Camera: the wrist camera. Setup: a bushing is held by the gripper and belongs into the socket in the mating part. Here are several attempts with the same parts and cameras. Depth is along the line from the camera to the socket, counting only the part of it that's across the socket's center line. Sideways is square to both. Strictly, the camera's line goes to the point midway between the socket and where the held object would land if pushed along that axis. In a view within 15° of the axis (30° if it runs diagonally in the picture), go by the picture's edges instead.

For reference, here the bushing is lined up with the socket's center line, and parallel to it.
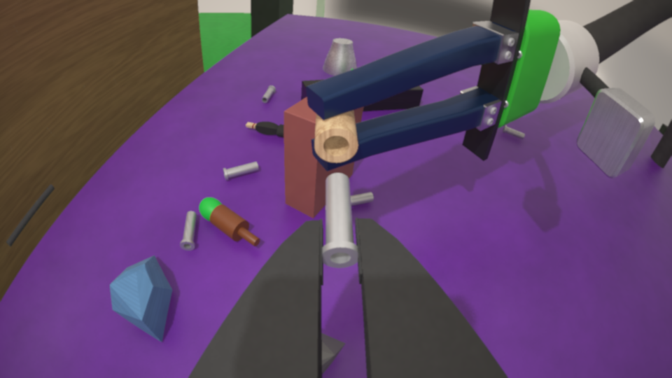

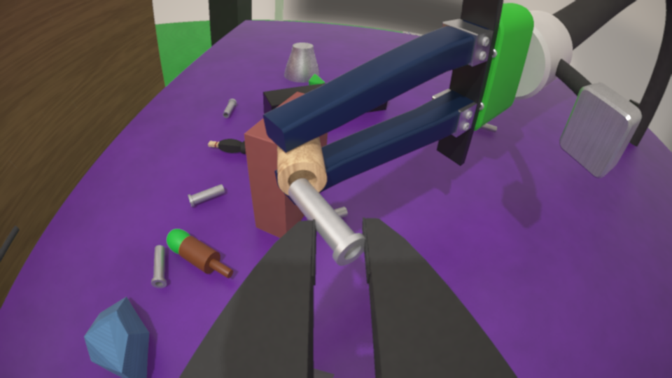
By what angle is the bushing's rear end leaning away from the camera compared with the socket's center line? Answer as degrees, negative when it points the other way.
0
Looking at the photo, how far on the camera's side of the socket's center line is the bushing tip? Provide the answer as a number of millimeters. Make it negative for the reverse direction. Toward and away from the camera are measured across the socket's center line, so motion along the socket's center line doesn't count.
0
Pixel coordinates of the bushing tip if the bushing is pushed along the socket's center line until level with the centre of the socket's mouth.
(298, 181)
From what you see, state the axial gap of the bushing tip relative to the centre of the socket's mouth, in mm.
3

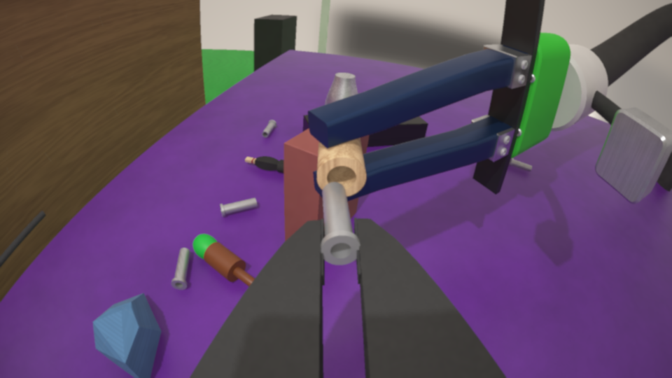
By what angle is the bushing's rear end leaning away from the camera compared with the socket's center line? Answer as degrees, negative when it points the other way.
-7
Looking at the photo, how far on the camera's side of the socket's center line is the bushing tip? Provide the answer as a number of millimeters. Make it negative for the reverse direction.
-5
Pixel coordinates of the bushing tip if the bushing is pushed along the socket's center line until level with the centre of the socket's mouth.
(333, 190)
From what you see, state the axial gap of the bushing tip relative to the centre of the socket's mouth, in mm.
1

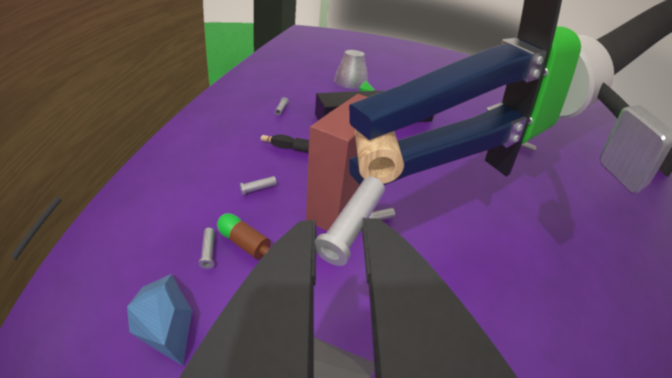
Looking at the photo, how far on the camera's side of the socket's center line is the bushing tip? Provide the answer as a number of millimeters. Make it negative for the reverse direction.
+3
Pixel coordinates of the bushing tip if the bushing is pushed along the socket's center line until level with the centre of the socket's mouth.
(369, 162)
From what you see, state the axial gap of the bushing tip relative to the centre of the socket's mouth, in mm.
13

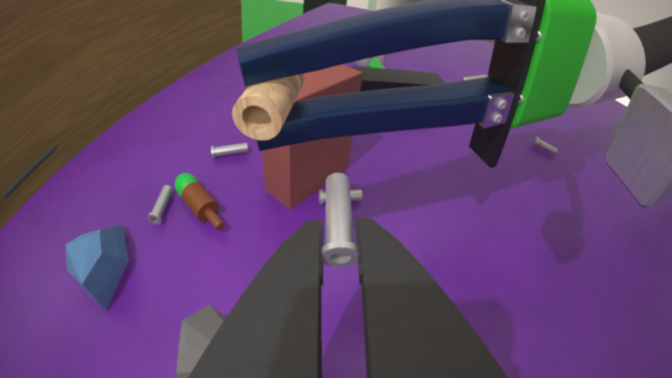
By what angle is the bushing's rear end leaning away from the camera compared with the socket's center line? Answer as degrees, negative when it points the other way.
-4
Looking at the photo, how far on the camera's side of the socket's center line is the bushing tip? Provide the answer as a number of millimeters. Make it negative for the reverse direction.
-11
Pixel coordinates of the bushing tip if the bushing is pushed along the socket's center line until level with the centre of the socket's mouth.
(338, 178)
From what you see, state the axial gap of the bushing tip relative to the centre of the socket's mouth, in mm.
2

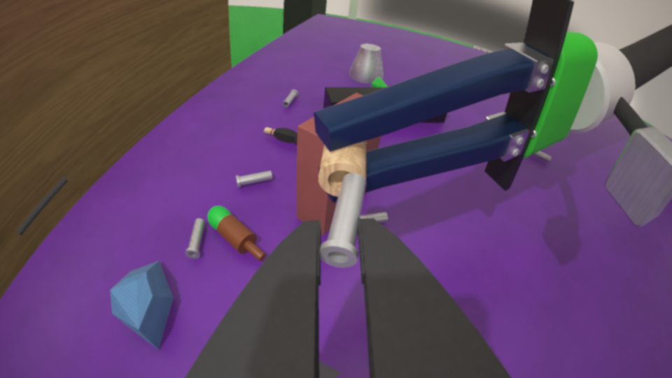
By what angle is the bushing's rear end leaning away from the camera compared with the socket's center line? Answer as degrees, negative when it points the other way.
0
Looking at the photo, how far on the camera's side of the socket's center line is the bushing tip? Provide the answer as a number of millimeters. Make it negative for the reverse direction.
+3
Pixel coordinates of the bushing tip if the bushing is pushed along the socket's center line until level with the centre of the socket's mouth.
(354, 175)
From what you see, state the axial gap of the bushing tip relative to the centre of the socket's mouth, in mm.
3

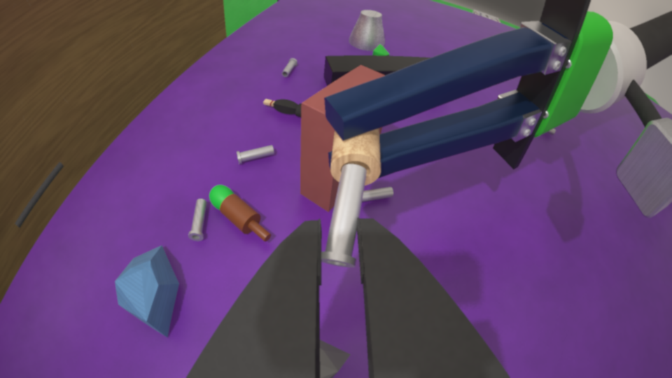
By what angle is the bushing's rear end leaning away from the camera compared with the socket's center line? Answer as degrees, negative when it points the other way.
+15
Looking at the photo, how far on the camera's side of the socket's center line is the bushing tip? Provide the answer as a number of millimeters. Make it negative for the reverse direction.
+3
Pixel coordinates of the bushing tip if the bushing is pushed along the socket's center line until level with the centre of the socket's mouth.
(354, 163)
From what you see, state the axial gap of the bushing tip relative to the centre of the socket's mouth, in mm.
3

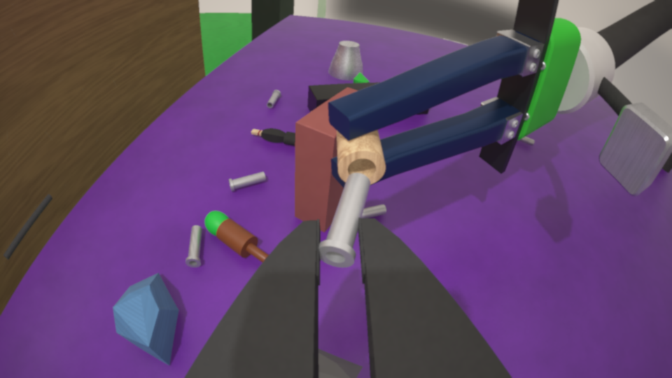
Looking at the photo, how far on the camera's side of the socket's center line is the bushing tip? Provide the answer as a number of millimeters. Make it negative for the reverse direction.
0
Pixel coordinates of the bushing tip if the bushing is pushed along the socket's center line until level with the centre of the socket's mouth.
(357, 169)
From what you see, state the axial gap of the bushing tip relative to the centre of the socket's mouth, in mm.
6
